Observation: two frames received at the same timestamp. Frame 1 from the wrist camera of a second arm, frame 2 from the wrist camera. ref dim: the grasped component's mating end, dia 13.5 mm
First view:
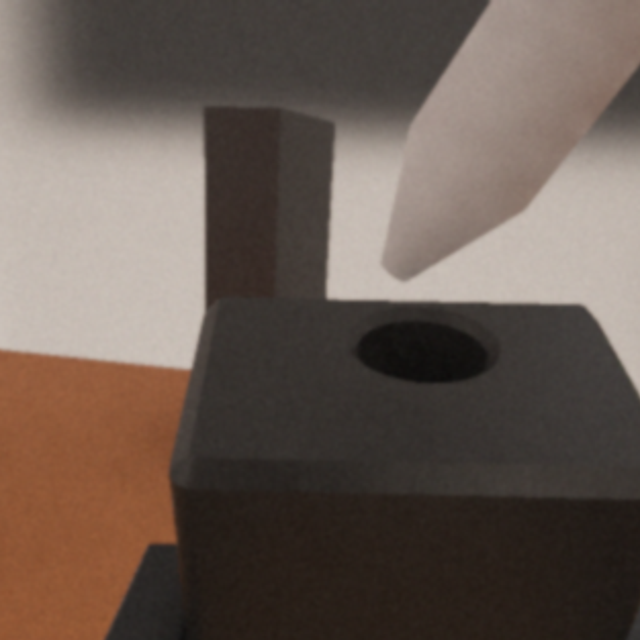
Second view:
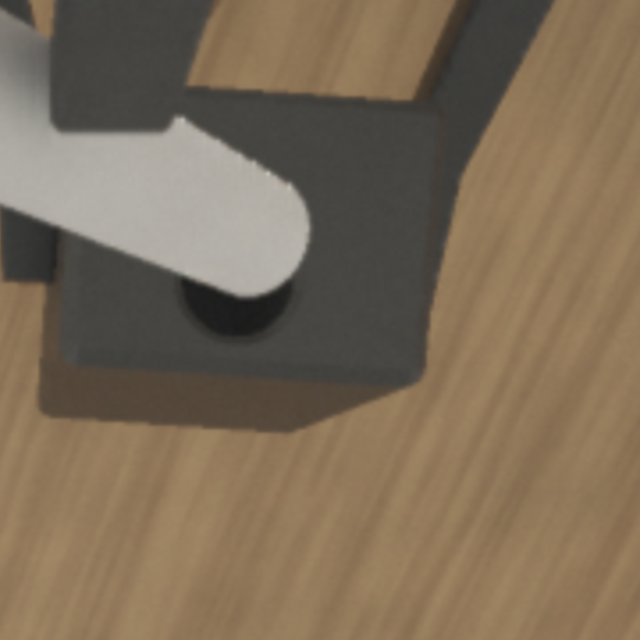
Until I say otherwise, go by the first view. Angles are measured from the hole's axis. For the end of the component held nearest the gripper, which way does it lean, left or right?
right

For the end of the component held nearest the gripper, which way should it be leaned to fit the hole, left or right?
left

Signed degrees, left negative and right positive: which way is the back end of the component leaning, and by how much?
+30°

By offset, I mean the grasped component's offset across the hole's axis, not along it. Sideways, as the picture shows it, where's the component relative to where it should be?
Too far left

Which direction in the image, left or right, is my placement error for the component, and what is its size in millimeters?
Left, 3.9 mm

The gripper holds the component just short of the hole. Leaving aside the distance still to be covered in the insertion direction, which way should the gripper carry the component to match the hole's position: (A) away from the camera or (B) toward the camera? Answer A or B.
A

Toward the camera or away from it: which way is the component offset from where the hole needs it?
Toward

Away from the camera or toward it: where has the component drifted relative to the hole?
Toward it

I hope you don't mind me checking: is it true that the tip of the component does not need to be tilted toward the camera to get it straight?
Yes
